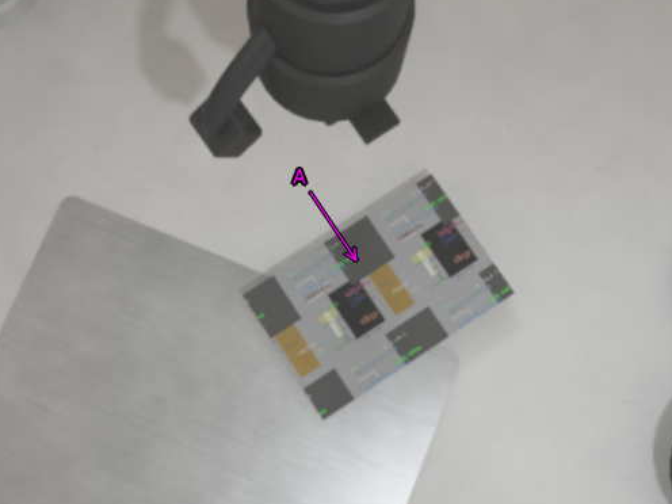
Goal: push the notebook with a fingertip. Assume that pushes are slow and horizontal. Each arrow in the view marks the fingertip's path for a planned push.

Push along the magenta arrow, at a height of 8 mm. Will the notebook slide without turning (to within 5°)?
Yes
